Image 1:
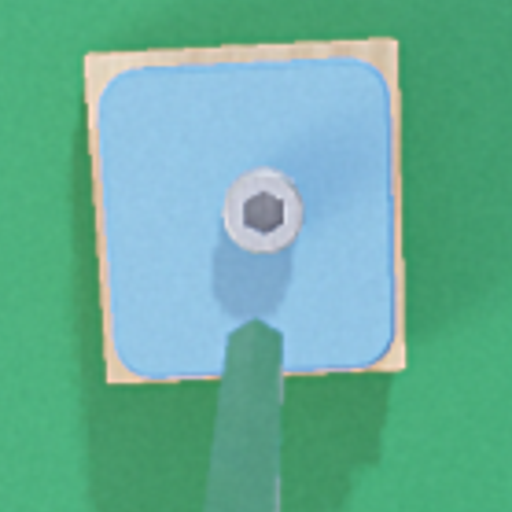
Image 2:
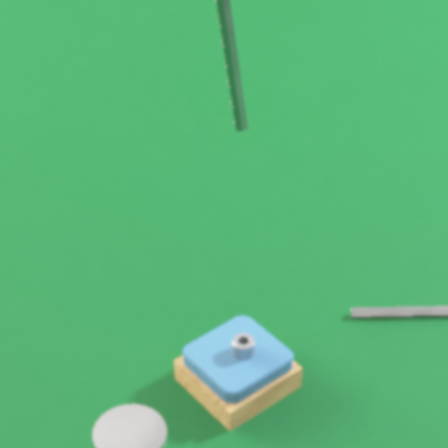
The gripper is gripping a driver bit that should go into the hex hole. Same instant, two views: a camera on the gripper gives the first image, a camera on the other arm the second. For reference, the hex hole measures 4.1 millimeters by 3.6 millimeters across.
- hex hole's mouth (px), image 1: (264, 213)
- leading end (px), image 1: (256, 348)
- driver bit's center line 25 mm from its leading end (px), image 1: (243, 495)
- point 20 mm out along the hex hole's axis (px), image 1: (269, 238)
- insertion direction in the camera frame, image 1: [-0.02, -0.36, 0.93]
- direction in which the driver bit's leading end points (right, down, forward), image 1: [0.02, -0.48, 0.88]
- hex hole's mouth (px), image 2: (243, 340)
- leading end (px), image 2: (241, 128)
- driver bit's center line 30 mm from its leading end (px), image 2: (226, 29)
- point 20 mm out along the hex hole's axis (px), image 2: (243, 295)
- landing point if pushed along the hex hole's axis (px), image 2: (240, 336)
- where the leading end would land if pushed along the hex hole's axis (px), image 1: (240, 208)
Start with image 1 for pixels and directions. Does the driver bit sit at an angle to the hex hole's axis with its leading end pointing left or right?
right
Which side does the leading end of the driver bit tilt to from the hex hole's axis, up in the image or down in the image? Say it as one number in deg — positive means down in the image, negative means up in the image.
-7
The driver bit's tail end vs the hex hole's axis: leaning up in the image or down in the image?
down
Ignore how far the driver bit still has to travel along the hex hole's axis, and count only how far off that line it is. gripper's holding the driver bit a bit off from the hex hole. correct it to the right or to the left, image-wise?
to the right
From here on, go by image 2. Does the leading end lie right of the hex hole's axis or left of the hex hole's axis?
left
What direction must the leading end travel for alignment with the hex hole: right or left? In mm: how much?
right, 1.0 mm
